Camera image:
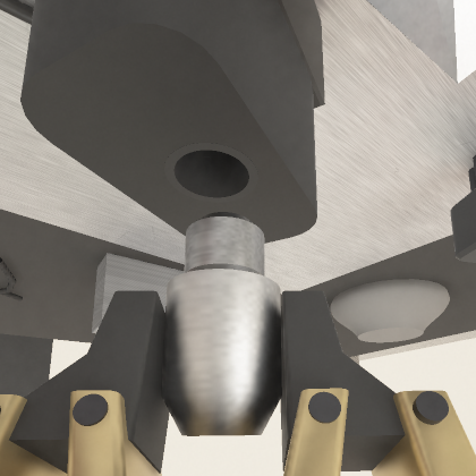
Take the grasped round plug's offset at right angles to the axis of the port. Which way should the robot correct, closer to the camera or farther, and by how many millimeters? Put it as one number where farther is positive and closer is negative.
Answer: +3.7 mm

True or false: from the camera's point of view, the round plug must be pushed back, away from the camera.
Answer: True

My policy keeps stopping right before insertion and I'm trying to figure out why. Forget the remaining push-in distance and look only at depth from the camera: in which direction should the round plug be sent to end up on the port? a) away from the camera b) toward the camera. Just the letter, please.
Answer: a

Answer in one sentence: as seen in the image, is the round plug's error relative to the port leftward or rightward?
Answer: Its error is rightward.

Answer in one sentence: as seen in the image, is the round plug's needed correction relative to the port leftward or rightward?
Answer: Its needed correction is leftward.
